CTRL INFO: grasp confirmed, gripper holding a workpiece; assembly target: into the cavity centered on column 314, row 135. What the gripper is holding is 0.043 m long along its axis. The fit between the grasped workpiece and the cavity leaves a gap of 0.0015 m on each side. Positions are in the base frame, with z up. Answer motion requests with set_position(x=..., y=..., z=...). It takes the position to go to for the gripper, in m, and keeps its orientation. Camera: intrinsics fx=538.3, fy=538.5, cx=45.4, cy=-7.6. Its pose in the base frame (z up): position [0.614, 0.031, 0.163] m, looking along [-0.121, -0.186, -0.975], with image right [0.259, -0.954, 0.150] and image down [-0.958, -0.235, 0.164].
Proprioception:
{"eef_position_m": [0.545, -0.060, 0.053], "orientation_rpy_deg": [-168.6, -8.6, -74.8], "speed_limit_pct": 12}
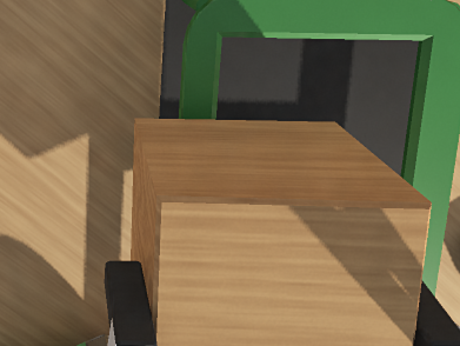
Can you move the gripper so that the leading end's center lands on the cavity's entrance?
set_position(x=0.571, y=-0.082, z=0.050)
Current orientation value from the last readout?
[-168.6, -8.6, -74.8]
